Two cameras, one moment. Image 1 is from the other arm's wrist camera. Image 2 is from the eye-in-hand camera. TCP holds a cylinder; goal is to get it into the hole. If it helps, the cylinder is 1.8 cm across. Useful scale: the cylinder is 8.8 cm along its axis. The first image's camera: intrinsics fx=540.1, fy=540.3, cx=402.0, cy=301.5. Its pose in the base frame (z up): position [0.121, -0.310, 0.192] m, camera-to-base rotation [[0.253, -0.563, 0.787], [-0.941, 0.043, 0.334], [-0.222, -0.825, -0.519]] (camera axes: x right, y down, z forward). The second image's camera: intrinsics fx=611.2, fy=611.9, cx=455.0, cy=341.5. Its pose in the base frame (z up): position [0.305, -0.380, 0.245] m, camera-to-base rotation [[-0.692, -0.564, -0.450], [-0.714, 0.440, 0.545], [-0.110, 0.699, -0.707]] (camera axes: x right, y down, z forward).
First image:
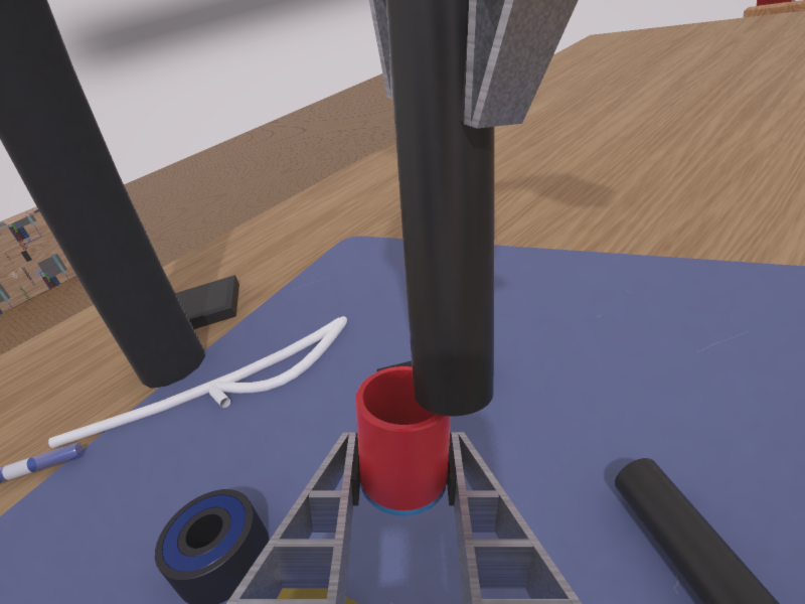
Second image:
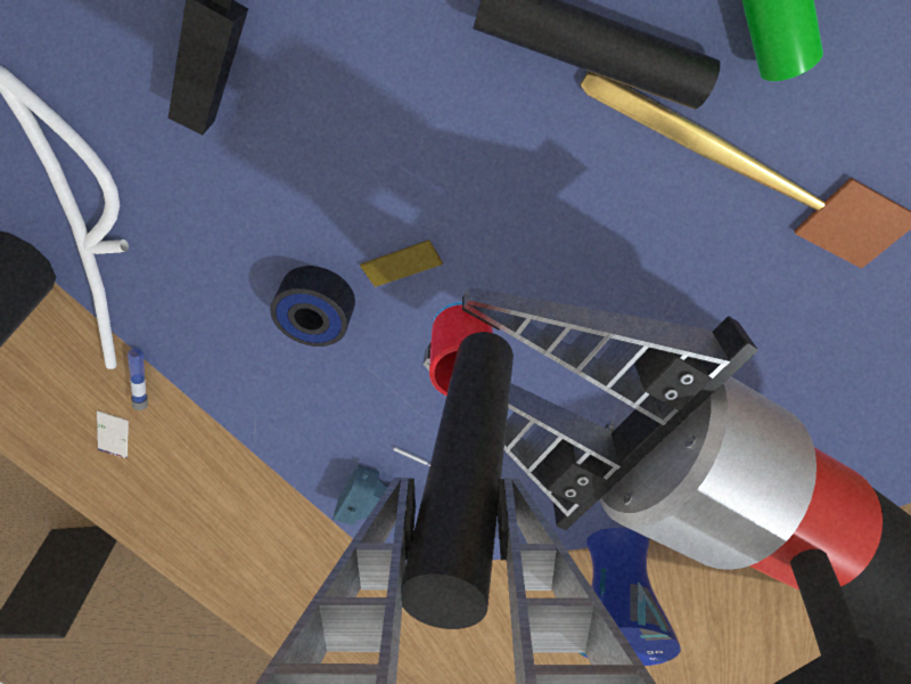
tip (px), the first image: [453, 391]
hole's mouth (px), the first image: [403, 395]
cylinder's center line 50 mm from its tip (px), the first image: [445, 168]
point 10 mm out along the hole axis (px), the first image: [403, 361]
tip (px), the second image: [485, 355]
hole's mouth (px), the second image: [462, 373]
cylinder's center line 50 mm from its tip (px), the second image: [466, 468]
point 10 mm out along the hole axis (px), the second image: [463, 392]
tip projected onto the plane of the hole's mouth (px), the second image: [484, 351]
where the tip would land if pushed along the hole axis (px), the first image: [453, 399]
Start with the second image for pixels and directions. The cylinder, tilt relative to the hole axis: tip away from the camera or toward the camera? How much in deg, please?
away, 0.5°
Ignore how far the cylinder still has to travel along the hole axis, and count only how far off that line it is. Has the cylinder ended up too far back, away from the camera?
No
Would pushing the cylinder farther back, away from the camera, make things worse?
No
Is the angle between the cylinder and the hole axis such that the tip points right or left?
right
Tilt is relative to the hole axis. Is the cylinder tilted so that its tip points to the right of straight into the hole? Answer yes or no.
yes
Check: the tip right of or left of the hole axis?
right
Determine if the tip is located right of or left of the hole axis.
right
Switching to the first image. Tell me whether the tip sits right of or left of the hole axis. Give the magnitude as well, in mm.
right, 11 mm
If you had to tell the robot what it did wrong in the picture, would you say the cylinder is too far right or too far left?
I'd say it's too far right.
